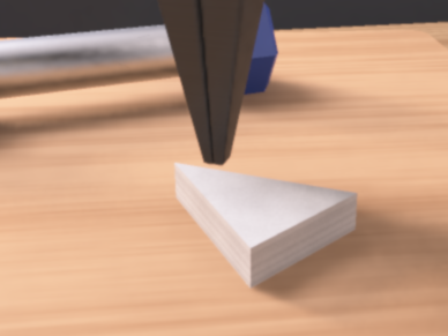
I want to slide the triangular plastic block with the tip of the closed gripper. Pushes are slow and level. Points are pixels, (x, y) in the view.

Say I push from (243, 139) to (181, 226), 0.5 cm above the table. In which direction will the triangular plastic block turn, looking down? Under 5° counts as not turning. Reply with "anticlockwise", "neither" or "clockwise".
anticlockwise
